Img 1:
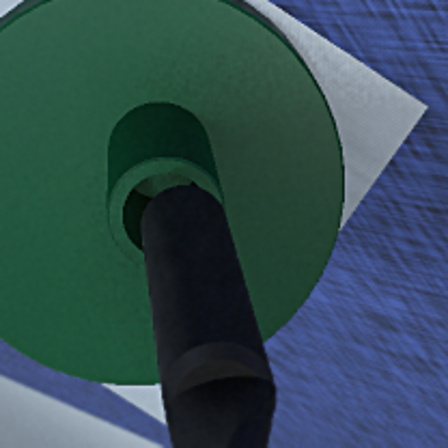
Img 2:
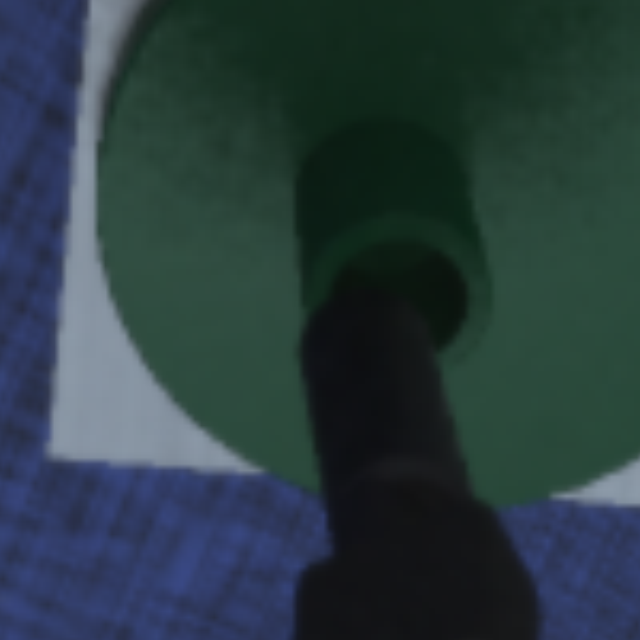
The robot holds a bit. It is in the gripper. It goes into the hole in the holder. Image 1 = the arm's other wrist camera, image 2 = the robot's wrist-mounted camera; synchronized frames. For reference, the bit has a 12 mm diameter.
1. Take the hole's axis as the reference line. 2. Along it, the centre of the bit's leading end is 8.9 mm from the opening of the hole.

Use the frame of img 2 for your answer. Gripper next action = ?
Swing the bit's tail end 2 degrees to the left and 3 degrees further from the camera, pivoting on its leading end. Move the bit 3.7 mm to the right and 0.7 mm further from the camera. Then push it straight in.
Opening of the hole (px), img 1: (166, 215)
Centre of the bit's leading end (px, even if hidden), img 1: (183, 221)
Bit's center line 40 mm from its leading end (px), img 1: (223, 417)
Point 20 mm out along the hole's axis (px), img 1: (174, 284)
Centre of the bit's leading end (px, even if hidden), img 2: (363, 344)
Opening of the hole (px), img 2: (398, 303)
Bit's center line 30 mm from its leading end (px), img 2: (396, 489)
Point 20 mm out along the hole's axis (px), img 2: (414, 401)
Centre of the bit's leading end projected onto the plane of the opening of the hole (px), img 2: (358, 302)
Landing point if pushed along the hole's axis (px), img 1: (178, 194)
